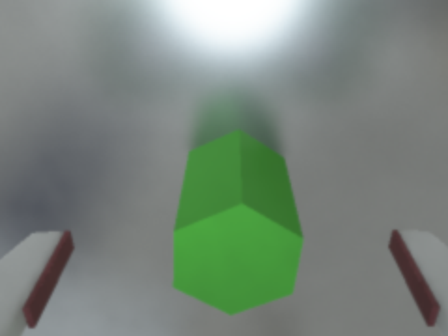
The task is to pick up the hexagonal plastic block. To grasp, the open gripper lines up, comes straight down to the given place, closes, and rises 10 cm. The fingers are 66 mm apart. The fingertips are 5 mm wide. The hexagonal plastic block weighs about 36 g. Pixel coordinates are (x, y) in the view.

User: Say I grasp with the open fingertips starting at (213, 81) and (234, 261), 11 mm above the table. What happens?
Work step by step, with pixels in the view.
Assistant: Way in: clear.
The fingers overlap it by 34 mm from their tips.
Width at the pads: 34 mm
Once gripped, the pads press on it about 10° from head-on.
Weight: about 36 g
Center of mass: (235, 215), 3 mm horizontally from the middle of where it's gripped
The pads can hold that.
Answer: It's held firmly, and lifts cleanly.
